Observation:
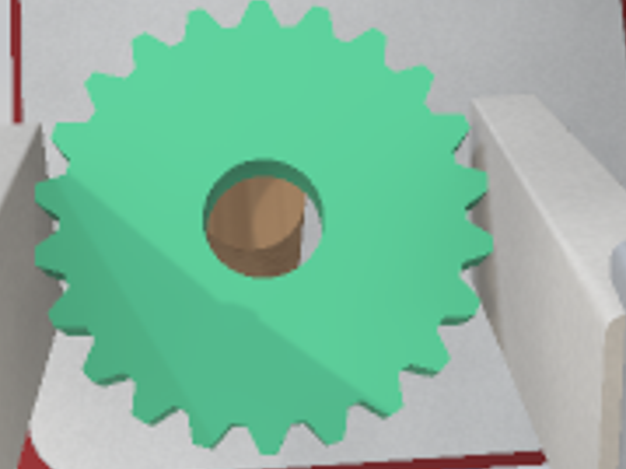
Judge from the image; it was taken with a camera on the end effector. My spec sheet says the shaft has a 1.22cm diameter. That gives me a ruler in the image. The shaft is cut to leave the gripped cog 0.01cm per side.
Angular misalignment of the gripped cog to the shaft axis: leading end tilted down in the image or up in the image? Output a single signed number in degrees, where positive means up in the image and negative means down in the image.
0

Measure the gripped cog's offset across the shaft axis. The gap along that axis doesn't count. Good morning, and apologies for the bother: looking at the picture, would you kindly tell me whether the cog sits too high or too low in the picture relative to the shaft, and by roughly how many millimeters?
Too low, by 4.2 mm

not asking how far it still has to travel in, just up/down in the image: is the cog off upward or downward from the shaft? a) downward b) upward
a

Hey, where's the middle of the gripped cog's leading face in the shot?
(264, 232)

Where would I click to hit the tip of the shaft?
(250, 194)

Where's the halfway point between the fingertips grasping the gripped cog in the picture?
(263, 205)

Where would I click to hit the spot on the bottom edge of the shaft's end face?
(249, 249)

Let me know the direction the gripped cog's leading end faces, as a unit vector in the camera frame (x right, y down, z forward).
[-0.03, 0.22, 0.98]

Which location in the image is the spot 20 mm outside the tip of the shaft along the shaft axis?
(245, 149)

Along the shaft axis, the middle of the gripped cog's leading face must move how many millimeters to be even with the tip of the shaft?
Can't tell exactly when looking along the axis: roughly 0 to 13 mm. A look from the side would help.

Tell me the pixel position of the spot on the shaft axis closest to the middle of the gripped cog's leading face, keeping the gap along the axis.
(250, 194)

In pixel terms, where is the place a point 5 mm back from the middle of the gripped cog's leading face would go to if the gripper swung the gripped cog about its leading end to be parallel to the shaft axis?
(263, 223)

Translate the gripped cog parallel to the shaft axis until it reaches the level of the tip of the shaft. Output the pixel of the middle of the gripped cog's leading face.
(264, 232)
